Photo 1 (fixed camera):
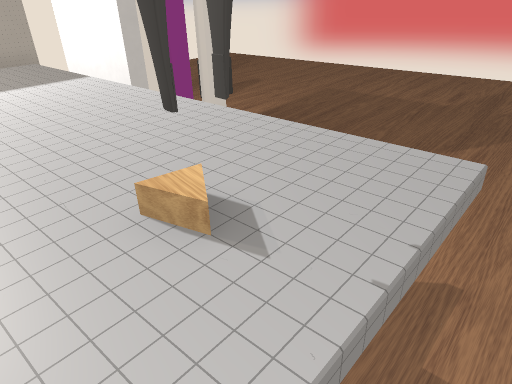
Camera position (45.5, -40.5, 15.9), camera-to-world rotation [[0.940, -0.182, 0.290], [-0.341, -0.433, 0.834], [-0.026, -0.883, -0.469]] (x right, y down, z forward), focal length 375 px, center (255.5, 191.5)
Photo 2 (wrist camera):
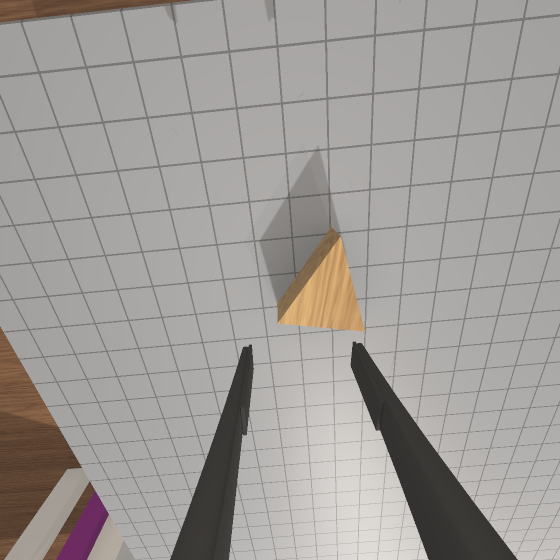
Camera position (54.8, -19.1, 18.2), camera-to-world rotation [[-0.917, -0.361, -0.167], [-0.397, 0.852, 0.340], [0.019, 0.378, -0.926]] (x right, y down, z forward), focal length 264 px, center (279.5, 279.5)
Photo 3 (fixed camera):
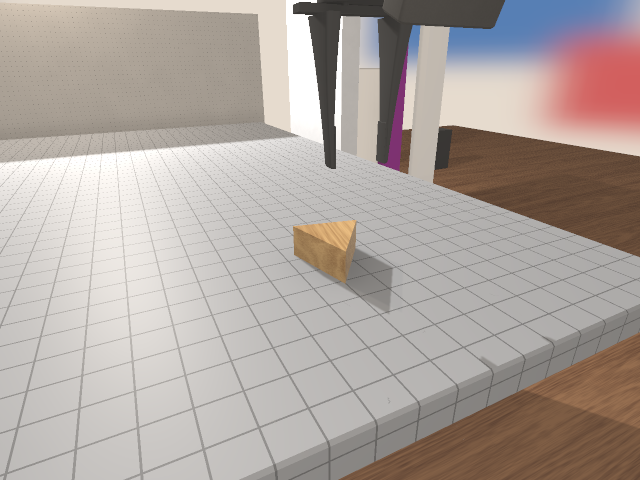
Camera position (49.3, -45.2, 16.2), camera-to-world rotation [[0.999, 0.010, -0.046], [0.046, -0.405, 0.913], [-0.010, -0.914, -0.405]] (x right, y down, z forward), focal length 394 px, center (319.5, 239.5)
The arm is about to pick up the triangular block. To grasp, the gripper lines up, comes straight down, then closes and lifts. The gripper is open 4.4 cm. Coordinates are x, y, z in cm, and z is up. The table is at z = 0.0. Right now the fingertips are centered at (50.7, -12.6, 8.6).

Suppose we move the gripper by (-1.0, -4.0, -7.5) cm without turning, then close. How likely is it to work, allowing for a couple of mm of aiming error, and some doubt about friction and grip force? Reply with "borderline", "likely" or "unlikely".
borderline
